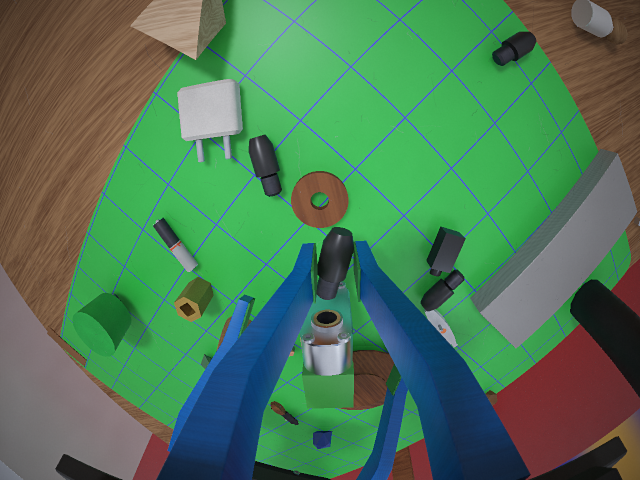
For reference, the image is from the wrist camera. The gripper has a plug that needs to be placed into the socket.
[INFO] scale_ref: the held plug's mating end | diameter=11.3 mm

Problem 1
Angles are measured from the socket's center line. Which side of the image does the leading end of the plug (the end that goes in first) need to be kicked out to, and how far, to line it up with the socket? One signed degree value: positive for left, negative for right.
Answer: -15°
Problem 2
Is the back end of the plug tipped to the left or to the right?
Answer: right
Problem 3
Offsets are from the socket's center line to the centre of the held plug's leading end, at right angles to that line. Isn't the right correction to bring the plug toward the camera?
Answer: No
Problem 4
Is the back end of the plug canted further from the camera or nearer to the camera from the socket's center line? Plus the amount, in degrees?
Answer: 2° nearer
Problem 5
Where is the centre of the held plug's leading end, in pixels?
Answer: (325, 295)
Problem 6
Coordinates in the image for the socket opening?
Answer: (326, 317)
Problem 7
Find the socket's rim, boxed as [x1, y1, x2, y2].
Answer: [316, 311, 336, 324]
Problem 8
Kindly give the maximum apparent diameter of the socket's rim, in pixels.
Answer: 20
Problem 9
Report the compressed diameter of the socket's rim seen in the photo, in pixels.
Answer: 12
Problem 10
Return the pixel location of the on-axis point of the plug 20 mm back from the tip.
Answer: (333, 263)
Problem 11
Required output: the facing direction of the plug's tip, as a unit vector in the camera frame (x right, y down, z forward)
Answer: [-0.20, 0.89, 0.41]
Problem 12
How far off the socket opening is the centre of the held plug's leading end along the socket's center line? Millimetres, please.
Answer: 18 mm
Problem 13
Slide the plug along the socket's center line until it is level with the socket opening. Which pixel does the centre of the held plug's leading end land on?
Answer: (326, 321)
